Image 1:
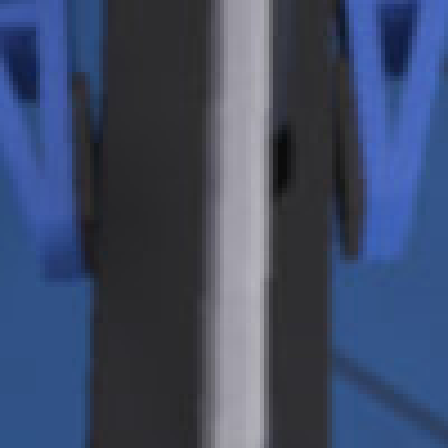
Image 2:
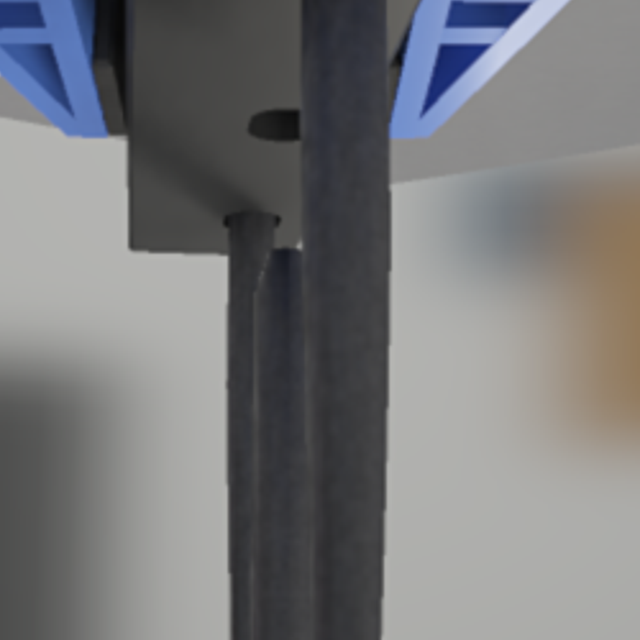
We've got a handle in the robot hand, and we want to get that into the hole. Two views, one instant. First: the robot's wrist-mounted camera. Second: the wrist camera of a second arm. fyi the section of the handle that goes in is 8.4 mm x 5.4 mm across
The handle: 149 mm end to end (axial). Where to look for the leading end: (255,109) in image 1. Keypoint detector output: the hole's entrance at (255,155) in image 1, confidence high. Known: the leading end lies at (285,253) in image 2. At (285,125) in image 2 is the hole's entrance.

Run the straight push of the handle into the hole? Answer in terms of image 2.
Yes. It's lined up and straight, so slide it straight in.
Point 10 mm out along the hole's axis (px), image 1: (255,123)
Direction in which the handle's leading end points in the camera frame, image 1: [-0.03, 0.48, 0.88]
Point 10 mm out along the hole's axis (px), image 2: (284,227)
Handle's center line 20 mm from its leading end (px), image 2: (284,471)
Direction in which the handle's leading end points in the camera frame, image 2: [0.01, -0.93, 0.36]
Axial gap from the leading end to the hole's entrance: 13 mm
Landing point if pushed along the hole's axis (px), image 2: (285,124)
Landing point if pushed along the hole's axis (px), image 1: (256,150)
